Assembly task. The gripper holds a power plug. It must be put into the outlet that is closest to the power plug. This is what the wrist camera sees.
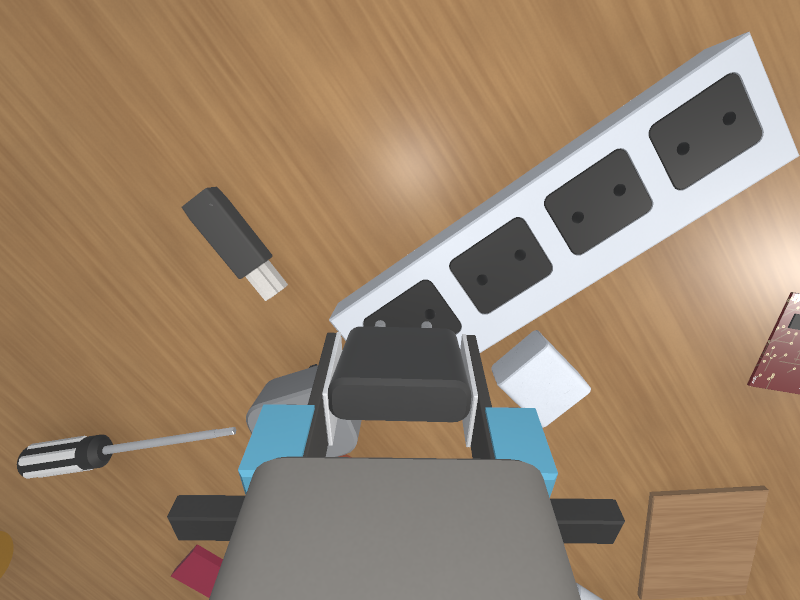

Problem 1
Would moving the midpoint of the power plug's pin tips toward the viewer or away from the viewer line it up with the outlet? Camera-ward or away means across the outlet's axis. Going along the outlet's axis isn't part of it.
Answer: away

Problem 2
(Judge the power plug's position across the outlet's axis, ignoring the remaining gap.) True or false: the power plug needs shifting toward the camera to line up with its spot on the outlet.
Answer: False

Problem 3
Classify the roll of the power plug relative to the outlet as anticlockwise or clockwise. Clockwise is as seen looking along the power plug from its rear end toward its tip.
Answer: clockwise

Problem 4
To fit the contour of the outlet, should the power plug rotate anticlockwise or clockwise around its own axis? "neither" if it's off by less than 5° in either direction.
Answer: anticlockwise

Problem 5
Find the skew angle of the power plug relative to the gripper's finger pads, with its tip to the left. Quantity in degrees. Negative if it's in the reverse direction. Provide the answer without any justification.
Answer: -1.0

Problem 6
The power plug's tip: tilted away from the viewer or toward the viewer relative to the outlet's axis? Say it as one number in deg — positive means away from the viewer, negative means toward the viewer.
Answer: 0.0

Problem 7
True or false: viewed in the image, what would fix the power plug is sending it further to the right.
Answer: True

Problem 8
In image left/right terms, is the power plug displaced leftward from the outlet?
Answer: Yes
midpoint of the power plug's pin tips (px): (403, 325)
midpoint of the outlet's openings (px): (412, 325)
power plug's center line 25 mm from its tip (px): (402, 350)
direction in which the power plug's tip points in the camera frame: [0.01, -0.30, 0.95]
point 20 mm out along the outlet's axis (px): (412, 343)
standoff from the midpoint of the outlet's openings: 14.4 mm
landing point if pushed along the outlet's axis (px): (404, 313)
